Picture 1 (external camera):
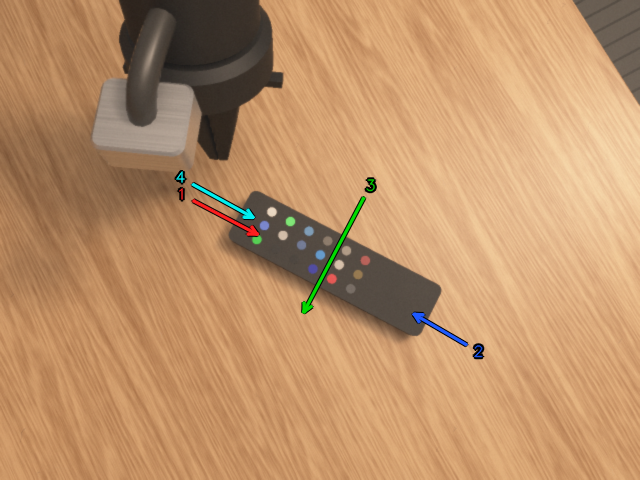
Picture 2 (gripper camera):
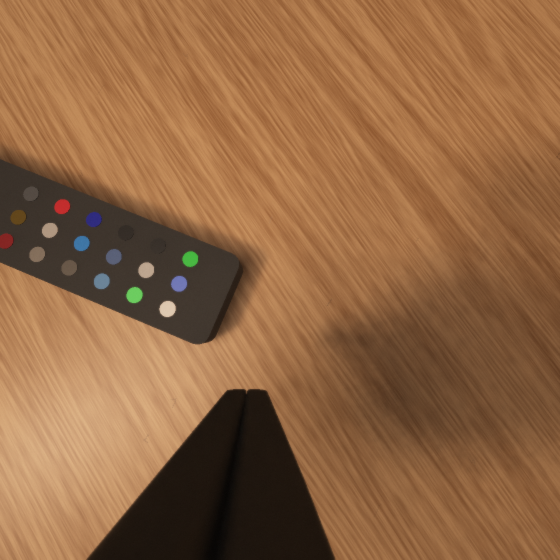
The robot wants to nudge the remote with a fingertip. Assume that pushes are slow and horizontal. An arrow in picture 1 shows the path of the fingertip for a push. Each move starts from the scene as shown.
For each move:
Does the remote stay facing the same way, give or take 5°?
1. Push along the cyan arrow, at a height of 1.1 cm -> Yes.
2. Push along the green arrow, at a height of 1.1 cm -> No.
